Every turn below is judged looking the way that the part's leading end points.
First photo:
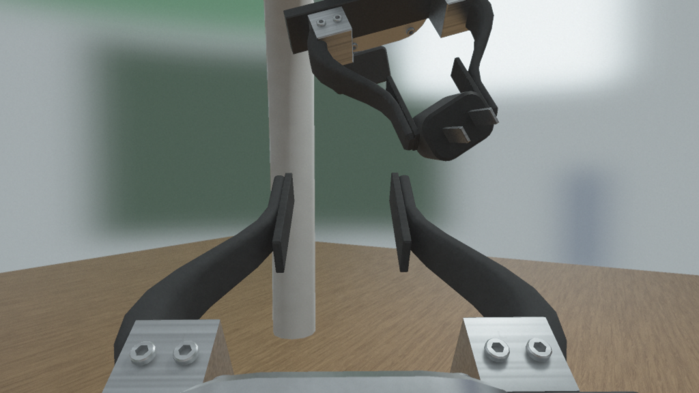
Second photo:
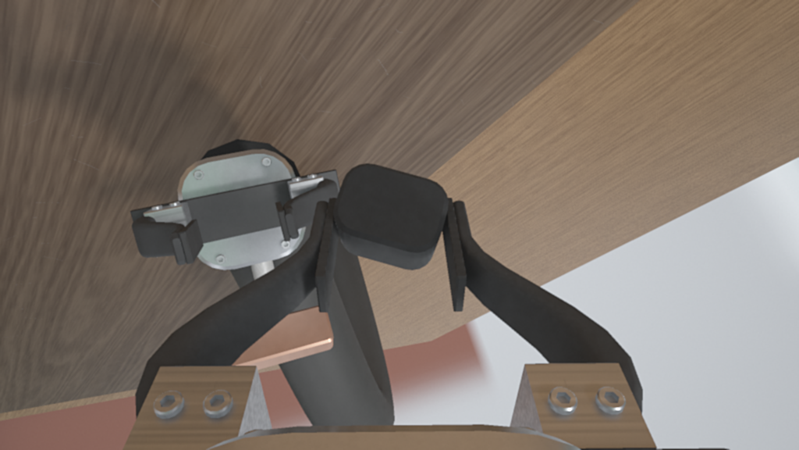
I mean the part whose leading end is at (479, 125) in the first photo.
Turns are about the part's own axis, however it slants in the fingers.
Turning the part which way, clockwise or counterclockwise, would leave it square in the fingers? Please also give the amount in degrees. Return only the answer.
counterclockwise, 16.3 degrees
